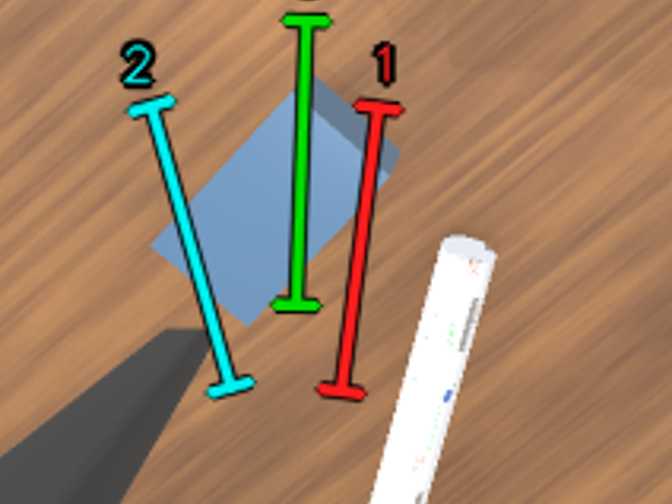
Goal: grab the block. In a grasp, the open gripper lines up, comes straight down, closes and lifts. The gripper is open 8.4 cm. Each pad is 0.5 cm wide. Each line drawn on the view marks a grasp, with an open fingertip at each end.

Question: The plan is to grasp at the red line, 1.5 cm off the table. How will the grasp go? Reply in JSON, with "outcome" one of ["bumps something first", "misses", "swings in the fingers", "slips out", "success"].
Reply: {"outcome": "slips out"}
